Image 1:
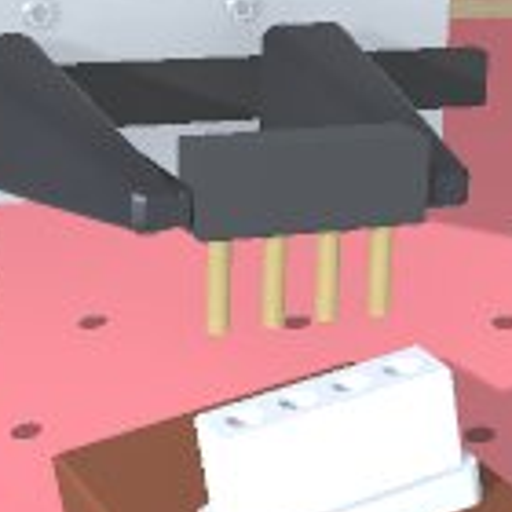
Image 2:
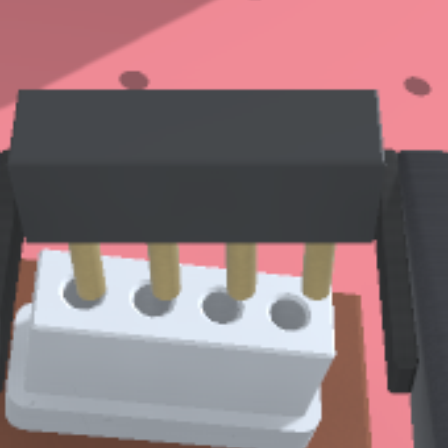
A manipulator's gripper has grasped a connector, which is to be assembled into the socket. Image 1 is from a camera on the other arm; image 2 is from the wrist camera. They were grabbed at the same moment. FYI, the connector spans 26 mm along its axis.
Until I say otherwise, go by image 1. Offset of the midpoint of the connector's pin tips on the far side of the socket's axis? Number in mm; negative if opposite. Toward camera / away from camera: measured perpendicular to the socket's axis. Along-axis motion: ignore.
4
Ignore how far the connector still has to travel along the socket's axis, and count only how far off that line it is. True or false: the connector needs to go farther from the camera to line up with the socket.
False
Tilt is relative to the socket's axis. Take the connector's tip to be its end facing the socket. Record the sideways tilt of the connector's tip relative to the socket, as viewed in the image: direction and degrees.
Left, 10°
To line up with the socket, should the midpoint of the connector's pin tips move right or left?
right
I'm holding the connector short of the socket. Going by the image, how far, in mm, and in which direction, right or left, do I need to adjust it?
2 mm, right
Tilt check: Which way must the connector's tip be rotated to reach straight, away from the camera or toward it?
The tip must be rotated 4° away from the camera.
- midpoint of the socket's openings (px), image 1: (323, 391)
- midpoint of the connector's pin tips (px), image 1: (299, 321)
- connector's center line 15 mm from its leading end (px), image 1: (303, 217)
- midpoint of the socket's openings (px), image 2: (187, 301)
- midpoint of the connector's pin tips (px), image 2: (203, 288)
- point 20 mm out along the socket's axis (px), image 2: (217, 196)
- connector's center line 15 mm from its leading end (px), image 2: (200, 202)
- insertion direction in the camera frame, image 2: [-0.19, 0.60, 0.78]
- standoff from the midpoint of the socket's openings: 9 mm
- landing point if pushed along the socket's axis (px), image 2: (189, 333)
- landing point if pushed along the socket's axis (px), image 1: (309, 382)
